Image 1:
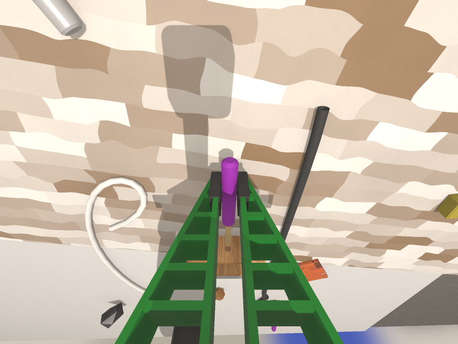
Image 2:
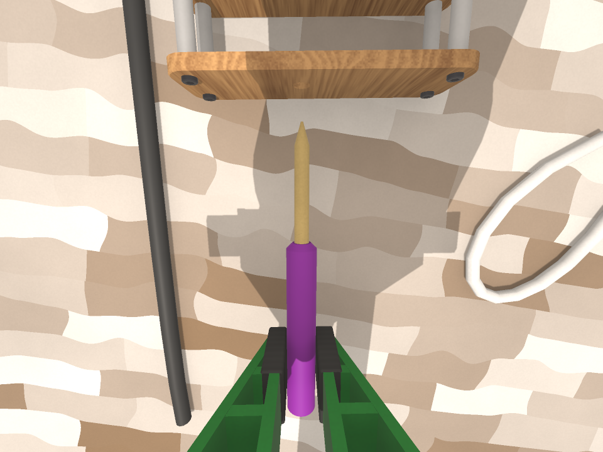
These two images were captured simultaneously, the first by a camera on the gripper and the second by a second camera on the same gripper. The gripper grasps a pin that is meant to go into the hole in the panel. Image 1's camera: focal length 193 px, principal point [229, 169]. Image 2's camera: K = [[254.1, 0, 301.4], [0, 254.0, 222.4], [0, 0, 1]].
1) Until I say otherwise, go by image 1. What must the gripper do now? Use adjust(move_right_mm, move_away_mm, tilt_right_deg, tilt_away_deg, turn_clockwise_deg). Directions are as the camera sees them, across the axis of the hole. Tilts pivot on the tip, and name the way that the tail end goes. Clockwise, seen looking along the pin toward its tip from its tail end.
adjust(0.0, 3.1, -1, 2, 0)

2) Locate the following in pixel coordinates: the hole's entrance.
[227, 248]

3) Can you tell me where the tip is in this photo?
[227, 245]

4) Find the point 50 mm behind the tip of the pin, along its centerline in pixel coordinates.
[228, 213]

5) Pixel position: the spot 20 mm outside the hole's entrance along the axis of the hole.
[227, 237]

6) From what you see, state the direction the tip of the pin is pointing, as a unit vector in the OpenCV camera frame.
[-0.02, 0.75, 0.66]

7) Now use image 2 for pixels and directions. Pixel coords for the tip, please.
[301, 121]

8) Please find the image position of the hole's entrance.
[301, 85]

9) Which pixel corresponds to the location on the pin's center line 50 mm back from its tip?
[301, 277]

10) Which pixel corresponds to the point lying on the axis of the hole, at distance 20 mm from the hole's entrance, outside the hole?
[302, 152]

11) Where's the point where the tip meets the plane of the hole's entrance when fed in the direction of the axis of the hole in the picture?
[301, 82]

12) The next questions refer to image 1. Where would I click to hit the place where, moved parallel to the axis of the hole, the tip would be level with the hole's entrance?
[227, 251]
